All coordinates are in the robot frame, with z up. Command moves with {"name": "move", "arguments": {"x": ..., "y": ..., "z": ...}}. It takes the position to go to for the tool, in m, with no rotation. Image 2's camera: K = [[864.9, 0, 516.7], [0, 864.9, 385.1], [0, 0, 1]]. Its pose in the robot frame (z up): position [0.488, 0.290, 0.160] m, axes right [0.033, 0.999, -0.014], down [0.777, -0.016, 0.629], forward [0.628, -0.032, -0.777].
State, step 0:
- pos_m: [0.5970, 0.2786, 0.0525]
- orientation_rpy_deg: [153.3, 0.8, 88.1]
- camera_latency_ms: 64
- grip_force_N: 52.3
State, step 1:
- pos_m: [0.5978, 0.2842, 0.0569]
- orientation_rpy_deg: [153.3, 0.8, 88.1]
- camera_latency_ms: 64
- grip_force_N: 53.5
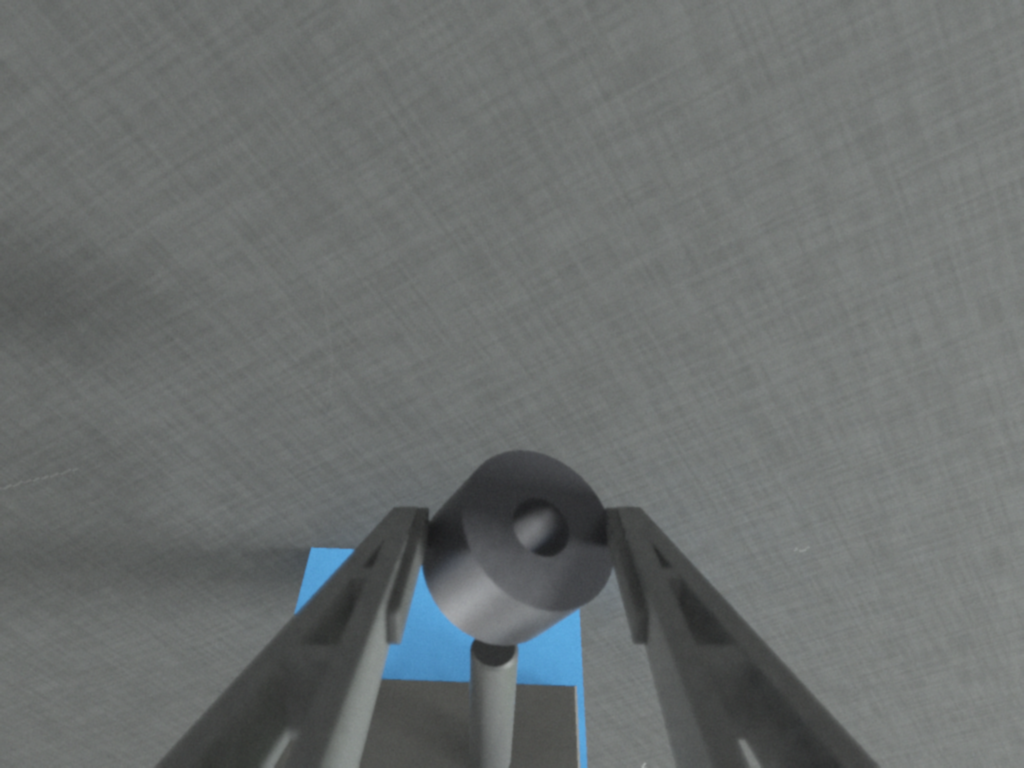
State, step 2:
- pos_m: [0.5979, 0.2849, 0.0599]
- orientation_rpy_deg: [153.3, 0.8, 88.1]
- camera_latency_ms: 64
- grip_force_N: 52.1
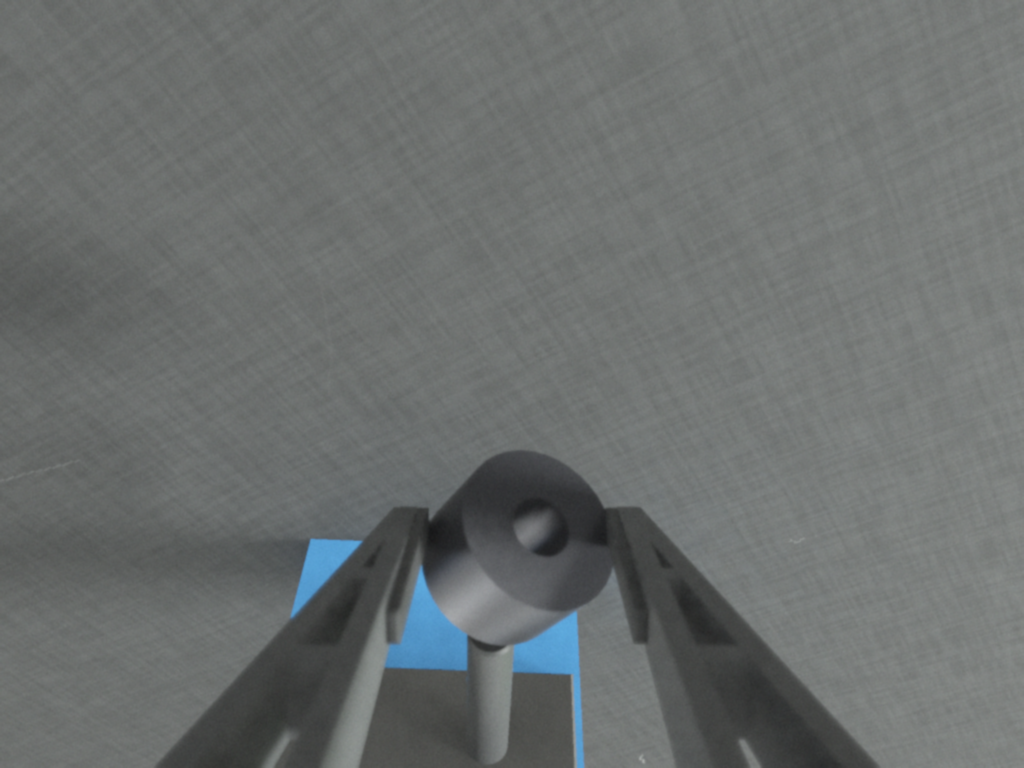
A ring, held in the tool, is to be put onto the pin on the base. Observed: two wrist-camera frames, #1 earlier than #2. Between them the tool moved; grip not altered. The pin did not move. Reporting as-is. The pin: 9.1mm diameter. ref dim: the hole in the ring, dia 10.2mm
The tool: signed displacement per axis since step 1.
[0.0001, 0.0007, 0.0030]
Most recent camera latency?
64 ms
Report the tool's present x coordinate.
0.5979 m
